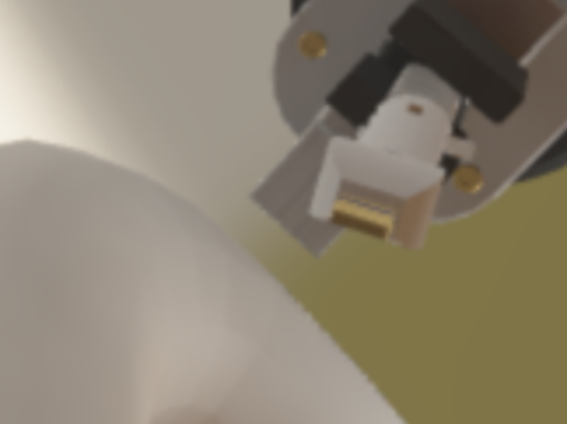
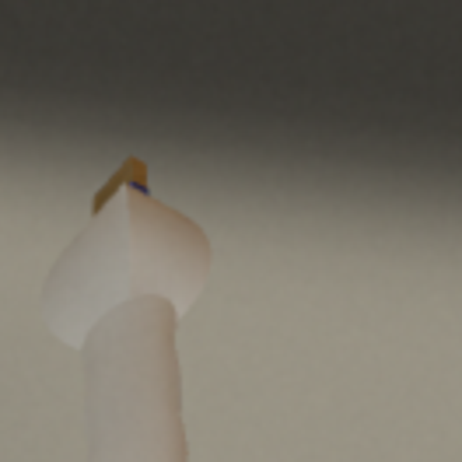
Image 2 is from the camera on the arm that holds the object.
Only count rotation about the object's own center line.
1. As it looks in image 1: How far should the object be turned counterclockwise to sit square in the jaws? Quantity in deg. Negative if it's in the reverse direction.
-25
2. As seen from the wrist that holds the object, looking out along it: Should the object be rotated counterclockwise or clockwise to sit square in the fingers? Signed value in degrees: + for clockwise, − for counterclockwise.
-25
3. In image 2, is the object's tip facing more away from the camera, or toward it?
Away
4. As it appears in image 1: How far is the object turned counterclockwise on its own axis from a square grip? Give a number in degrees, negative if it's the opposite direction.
25
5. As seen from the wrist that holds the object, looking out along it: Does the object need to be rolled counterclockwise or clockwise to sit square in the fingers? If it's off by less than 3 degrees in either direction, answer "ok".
Counterclockwise
